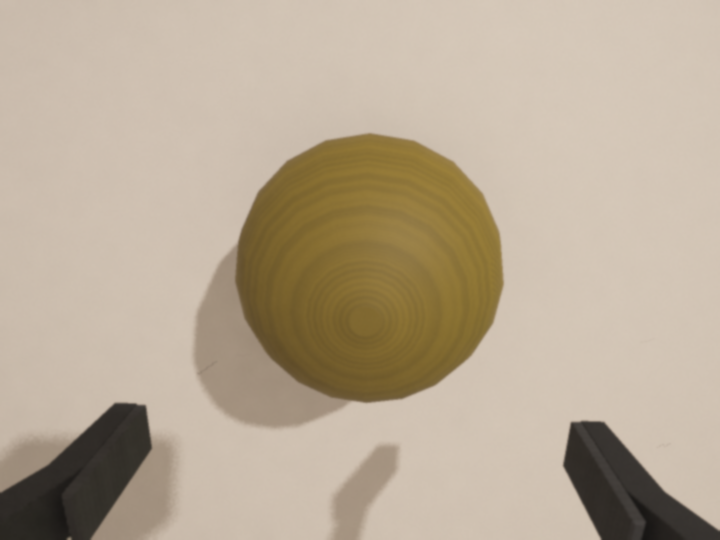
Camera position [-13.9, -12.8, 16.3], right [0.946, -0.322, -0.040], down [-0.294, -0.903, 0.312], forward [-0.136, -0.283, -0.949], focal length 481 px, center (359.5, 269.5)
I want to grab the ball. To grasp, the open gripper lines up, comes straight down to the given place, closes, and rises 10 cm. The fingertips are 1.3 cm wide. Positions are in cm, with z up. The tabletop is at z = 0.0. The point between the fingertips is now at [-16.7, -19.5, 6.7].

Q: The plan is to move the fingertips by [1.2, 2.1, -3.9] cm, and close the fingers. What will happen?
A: It's held firmly, and lifts cleanly.

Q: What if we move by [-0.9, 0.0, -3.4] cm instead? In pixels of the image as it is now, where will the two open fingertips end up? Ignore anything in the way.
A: [173, 365] and [494, 377]

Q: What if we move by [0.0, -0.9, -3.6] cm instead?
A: [215, 378] and [528, 389]

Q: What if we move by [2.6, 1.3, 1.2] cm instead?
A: [210, 374] and [709, 393]

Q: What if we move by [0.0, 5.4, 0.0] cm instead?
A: [33, 213] and [511, 226]
